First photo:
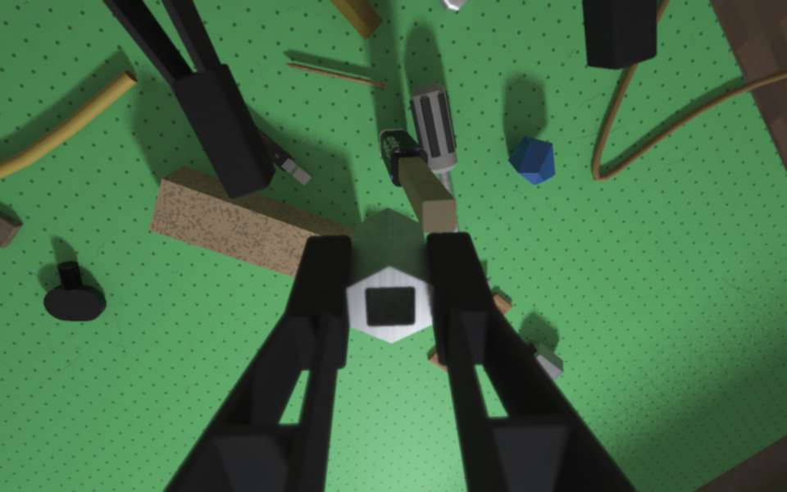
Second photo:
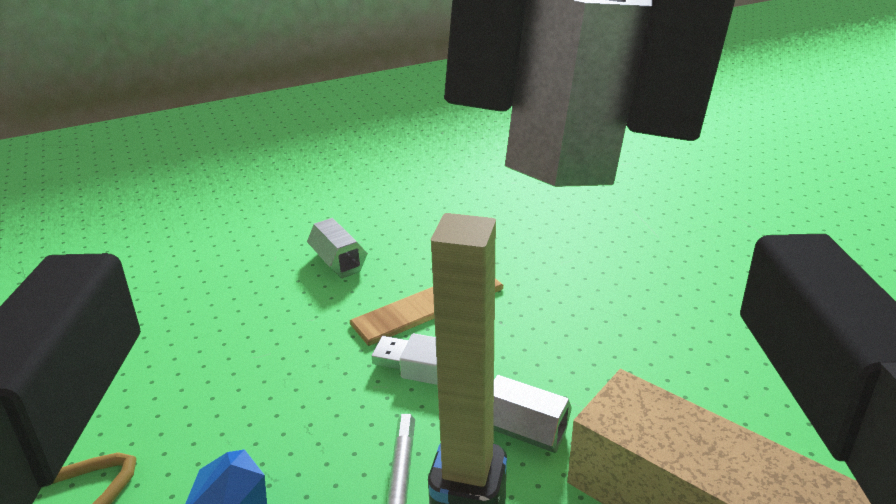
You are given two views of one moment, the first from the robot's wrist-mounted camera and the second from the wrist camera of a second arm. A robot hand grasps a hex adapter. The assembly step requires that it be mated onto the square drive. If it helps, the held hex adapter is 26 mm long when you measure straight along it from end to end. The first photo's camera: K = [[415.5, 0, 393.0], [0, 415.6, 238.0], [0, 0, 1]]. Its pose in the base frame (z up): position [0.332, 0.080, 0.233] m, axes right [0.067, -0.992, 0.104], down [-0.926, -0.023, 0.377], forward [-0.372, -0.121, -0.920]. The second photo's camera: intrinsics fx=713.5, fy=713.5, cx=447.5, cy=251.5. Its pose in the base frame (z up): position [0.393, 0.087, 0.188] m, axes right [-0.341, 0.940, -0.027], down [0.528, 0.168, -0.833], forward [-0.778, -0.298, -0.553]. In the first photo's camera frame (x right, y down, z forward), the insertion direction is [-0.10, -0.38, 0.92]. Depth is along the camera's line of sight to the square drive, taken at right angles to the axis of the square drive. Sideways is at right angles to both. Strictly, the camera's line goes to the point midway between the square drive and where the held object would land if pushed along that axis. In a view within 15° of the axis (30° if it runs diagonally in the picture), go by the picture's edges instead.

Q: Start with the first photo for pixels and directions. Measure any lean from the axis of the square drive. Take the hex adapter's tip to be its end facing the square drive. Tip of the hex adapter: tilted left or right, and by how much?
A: Right by 7°

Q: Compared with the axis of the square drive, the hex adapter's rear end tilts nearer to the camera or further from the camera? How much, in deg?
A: further, 5°

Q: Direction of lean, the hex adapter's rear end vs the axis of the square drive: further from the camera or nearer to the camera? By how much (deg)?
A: further, 5°
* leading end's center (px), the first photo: (388, 241)
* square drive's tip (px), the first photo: (439, 216)
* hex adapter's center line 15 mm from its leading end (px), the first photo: (389, 275)
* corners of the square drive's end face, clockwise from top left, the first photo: (423, 201), (456, 199), (455, 231), (423, 233)
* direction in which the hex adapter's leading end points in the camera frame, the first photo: [-0.02, -0.50, 0.87]
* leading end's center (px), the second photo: (561, 166)
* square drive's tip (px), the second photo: (463, 229)
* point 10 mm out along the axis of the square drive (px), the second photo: (463, 177)
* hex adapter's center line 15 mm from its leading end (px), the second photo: (577, 70)
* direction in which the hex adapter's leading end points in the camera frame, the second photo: [-0.09, 0.88, 0.46]
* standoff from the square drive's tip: 13 mm
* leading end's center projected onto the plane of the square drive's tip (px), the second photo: (556, 236)
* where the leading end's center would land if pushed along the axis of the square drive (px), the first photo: (384, 223)

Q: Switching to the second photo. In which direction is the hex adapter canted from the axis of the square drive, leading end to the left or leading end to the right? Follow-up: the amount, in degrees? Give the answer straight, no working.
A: left, 6°

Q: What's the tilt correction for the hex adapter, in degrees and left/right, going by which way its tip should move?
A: 6° right

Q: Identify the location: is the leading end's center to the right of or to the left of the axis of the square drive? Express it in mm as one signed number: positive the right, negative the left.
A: 16

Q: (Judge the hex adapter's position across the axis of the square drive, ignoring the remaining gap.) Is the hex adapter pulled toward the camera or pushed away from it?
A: pulled

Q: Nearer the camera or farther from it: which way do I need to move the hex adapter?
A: Farther from it.
